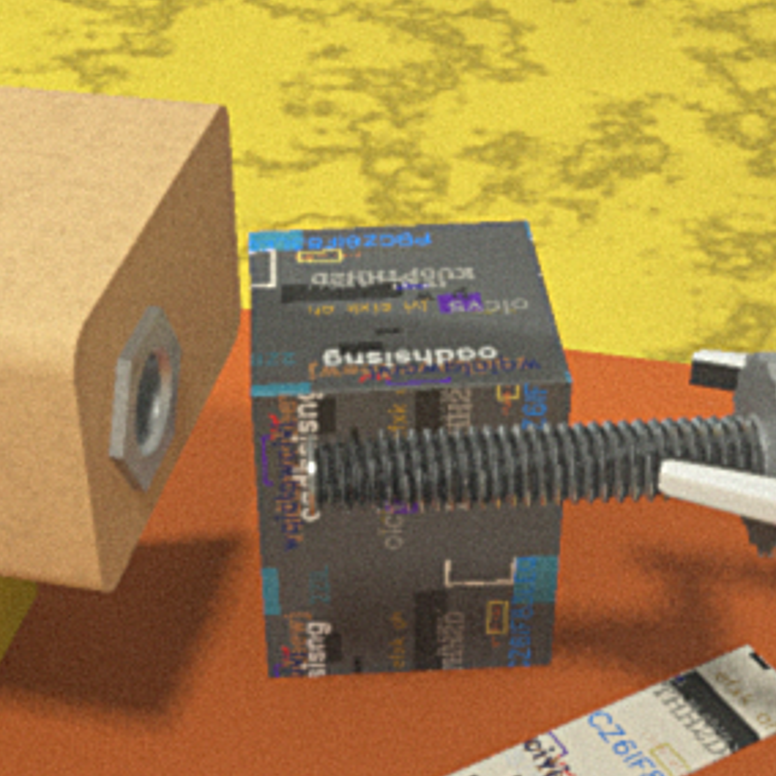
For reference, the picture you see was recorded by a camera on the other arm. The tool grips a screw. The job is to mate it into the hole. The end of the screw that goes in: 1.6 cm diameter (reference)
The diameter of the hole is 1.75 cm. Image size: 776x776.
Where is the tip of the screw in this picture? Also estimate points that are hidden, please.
(307, 474)

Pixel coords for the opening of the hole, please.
(153, 400)

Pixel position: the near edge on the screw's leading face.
(307, 474)

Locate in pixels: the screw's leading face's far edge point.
(307, 475)

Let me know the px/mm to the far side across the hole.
1.6

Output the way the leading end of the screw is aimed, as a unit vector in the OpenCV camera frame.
[-1.00, 0.04, -0.01]

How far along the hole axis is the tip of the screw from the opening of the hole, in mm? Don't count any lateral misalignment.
29.0 mm

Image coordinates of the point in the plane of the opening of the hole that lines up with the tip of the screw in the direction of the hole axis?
(158, 455)

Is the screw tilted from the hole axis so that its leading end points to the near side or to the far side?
near side

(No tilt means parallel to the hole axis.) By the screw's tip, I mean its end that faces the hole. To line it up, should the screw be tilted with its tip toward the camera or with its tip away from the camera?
Tilt it 12° with its tip away from the camera.

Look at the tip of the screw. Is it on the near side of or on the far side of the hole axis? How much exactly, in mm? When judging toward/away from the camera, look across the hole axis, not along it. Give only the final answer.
far side, 7.7 mm
